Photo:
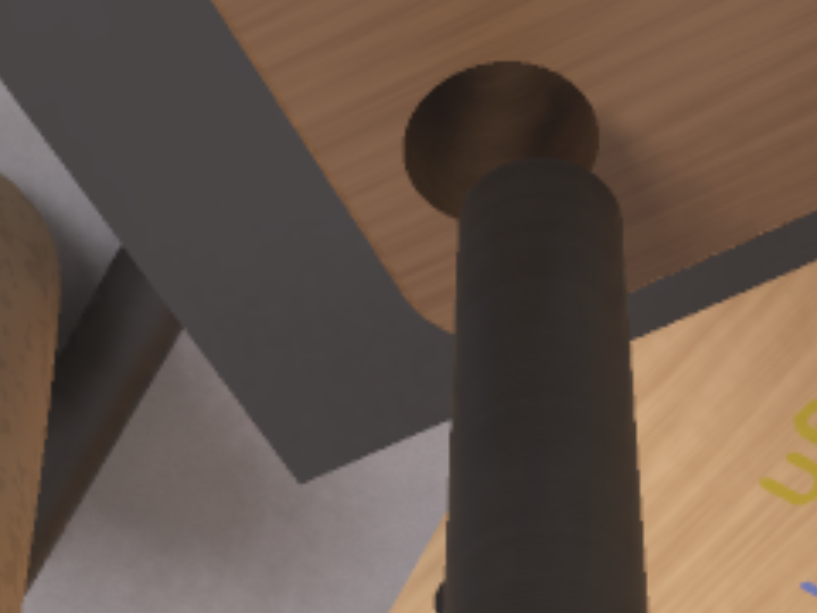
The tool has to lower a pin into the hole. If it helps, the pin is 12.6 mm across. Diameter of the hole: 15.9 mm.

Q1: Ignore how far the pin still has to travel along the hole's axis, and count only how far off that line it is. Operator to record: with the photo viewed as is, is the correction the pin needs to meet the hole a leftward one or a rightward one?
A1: Leftward

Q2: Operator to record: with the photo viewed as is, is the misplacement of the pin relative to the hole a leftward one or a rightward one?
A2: Rightward

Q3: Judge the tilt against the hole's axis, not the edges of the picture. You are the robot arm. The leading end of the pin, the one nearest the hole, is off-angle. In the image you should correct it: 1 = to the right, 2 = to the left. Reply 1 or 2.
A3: 2

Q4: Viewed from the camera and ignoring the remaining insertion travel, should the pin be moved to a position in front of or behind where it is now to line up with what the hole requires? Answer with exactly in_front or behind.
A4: in_front

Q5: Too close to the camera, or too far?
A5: Too far.
